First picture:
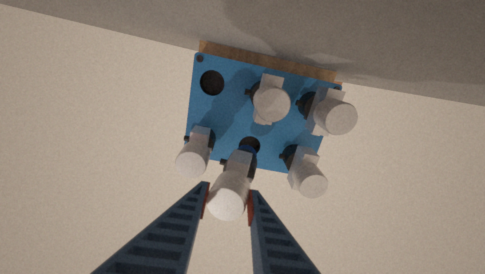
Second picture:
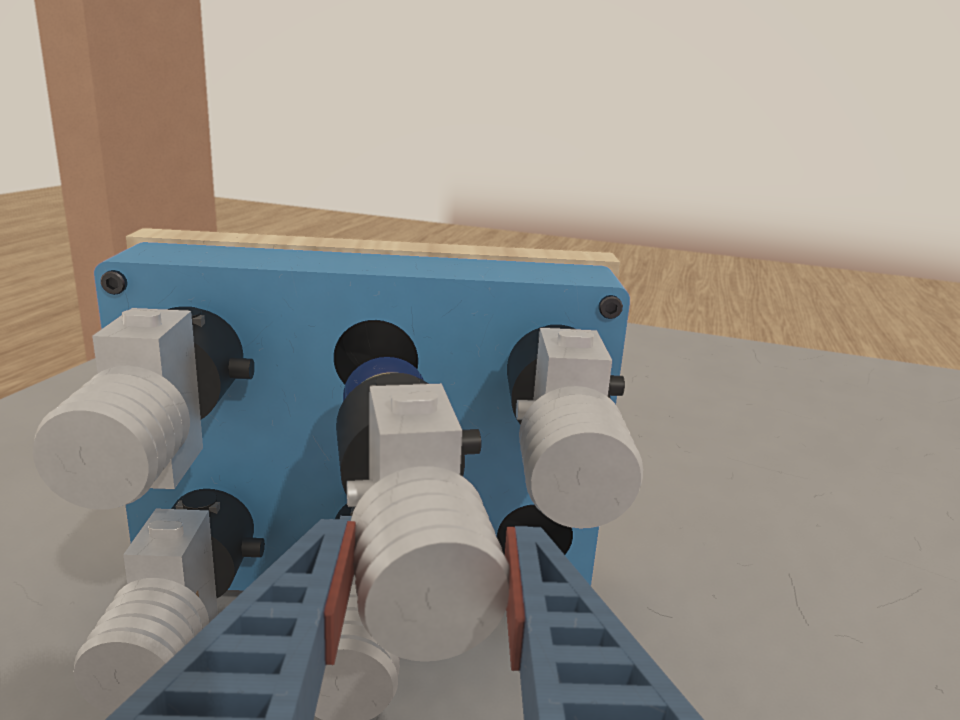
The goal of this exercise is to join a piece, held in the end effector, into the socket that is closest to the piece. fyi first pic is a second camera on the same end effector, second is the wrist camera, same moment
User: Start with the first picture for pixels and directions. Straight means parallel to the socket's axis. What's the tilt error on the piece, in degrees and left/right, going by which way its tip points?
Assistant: 11° right
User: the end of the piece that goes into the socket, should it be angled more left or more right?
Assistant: left
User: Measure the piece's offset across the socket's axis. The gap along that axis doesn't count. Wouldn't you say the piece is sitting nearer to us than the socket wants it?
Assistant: Yes
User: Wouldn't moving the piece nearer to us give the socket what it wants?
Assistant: No
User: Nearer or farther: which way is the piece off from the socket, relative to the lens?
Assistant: Nearer
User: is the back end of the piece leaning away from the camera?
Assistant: no
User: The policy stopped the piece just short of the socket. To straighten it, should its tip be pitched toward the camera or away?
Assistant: Its tip should be pitched toward the camera.
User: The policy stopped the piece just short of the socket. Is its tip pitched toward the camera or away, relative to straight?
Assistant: Its tip is pitched away from the camera.
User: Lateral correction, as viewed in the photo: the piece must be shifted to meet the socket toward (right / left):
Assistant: Right
